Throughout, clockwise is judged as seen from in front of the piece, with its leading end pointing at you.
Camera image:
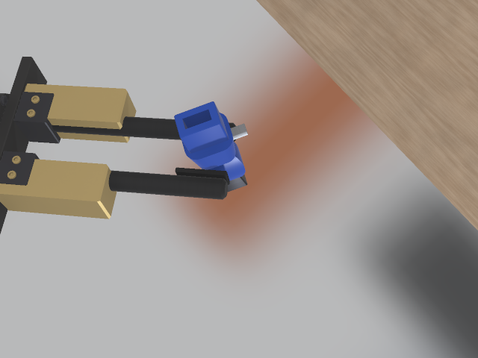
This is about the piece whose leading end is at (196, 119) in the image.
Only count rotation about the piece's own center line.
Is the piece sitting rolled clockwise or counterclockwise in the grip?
Counterclockwise
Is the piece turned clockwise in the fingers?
No
